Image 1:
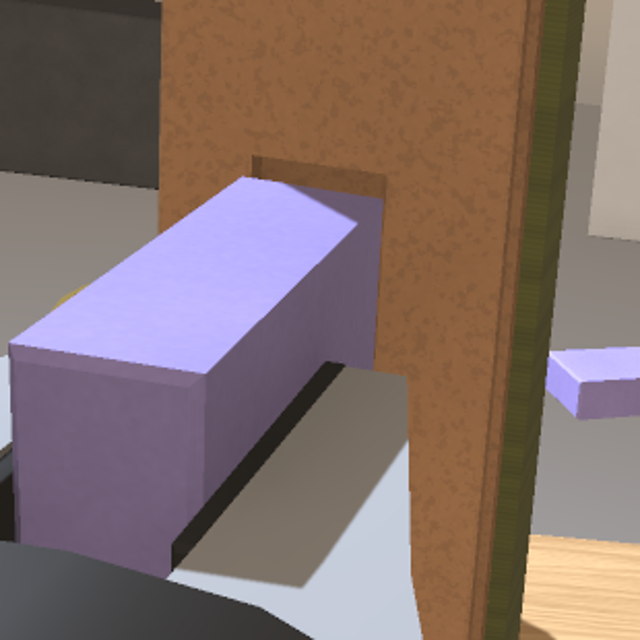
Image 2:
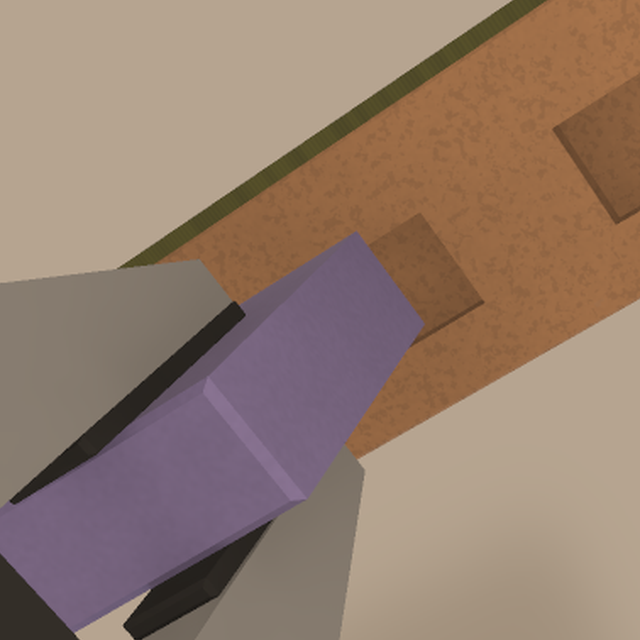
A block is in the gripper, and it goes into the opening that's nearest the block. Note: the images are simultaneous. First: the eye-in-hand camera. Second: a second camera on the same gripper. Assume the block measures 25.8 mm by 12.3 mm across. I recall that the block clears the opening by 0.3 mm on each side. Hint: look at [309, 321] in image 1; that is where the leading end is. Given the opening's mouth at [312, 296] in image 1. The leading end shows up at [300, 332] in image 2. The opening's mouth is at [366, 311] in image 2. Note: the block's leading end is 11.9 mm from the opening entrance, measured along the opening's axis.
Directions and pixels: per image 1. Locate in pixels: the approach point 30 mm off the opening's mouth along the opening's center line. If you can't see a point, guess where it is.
[195, 404]
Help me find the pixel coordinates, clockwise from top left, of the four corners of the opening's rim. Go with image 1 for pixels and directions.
[252, 155], [387, 174], [370, 429], [242, 411]
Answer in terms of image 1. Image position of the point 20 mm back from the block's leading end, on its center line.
[224, 413]
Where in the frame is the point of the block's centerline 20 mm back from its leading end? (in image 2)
[229, 409]
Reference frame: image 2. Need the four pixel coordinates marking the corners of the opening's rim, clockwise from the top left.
[251, 319], [420, 212], [485, 302], [316, 402]
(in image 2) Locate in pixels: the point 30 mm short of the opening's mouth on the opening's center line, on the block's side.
[259, 423]
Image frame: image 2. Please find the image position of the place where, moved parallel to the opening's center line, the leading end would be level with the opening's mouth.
[339, 295]
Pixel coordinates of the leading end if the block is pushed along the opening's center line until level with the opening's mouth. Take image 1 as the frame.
[347, 285]
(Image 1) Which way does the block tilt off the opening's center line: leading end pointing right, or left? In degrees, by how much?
2° right
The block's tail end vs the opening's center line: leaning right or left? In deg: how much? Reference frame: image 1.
2° left
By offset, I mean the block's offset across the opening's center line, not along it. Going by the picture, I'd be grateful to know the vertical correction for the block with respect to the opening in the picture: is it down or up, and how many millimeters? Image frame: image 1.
Down, 1 mm
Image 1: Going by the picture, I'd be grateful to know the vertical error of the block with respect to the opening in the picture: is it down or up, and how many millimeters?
Up, 1 mm
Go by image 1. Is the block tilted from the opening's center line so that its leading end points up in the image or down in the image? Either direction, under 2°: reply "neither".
up
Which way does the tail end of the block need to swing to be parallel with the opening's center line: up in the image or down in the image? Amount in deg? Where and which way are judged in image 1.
3° up
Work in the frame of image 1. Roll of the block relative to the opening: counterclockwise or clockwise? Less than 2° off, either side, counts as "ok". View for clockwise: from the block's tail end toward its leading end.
ok
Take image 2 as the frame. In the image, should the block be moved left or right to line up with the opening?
Right
